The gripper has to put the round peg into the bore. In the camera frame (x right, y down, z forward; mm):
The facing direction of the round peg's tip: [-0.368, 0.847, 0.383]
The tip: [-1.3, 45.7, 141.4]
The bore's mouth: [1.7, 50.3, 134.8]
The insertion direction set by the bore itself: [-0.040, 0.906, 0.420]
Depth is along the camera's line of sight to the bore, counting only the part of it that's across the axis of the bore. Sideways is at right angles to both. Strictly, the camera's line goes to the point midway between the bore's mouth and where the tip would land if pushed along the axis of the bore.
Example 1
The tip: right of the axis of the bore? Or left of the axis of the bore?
left
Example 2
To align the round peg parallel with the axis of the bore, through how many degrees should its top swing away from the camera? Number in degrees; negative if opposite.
-1
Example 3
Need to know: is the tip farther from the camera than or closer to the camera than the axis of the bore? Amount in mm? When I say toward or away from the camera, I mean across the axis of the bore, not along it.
farther, 8 mm
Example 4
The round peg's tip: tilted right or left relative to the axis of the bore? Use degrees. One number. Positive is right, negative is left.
-19
